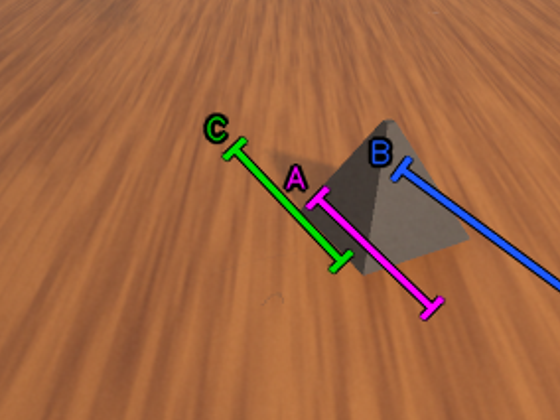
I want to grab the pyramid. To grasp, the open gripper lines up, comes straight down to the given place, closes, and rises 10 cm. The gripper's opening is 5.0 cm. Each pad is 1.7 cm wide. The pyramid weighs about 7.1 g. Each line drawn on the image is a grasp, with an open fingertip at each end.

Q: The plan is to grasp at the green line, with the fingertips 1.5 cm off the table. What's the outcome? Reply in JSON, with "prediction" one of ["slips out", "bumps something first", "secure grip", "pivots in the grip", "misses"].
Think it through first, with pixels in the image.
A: Open fingertips: (234, 148) and (341, 261)
Way in: clear.
Between the pads: nothing. They close 1.1 cm to the side of it.
Answer: {"prediction": "misses"}
